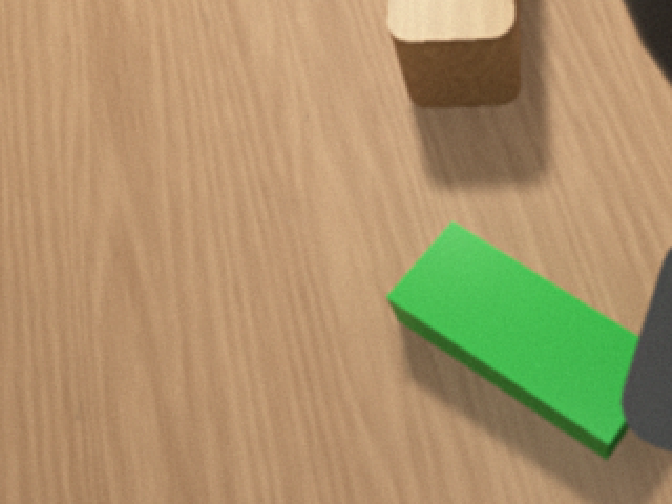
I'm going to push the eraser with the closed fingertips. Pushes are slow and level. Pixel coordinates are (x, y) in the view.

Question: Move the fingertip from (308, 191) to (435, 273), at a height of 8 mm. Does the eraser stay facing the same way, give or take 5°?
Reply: Yes.
